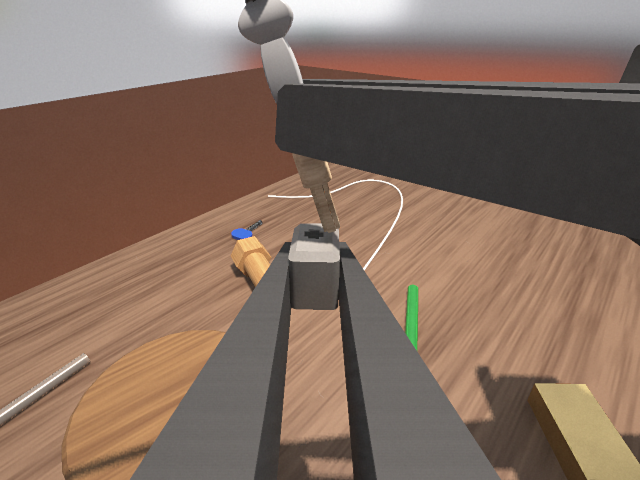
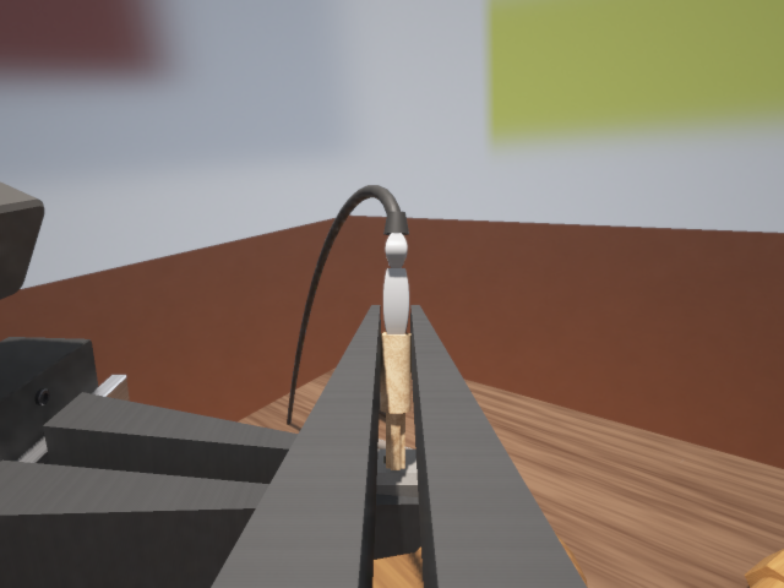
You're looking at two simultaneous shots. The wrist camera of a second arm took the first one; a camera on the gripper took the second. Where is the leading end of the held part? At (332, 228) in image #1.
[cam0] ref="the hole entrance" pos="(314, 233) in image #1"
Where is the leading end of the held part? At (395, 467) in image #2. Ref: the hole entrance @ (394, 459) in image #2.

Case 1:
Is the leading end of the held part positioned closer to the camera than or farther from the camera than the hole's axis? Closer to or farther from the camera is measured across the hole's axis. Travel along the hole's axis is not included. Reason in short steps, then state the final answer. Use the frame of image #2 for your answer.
Image #2: leading end at (395, 467), hole at (394, 459)
Image #1: leading end at (332, 228), hole at (314, 233)
Let g be the gap along the axis, d the offset away from image #2's camera, and s the offset to the right in image #2
s ≈ 0.3 mm
In image #2 it looks -1.9 mm out along the axis: 0.8 g + 0.6 d = -1.9
In image #1 it looks 5.7 mm across the axis (right is positive): -1.0 d + 0.04 s = 5.7
Solving: g = 1.9 mm, d = -5.7 mm
Answer: closer
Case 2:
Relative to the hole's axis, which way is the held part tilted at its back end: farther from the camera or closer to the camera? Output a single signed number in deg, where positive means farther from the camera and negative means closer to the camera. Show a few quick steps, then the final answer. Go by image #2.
If it were straight, the held part would be seen about 52° from end-on
It's seen about 69° from end-on
Its back end leans 69 - 52 = 17° farther from the camera, so its leading end points closer to the camera
Answer: 17
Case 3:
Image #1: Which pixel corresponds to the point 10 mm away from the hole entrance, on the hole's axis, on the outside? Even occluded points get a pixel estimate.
(314, 204)
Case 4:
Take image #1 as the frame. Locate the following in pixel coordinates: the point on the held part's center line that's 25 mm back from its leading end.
(308, 153)
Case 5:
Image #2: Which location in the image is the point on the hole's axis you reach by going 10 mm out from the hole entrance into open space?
(394, 429)
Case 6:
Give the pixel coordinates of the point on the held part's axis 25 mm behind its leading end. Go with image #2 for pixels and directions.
(395, 376)
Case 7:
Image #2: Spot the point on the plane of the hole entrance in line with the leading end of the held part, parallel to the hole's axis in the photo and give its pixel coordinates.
(395, 472)
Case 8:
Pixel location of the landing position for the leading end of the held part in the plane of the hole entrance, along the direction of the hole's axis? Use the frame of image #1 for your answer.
(332, 233)
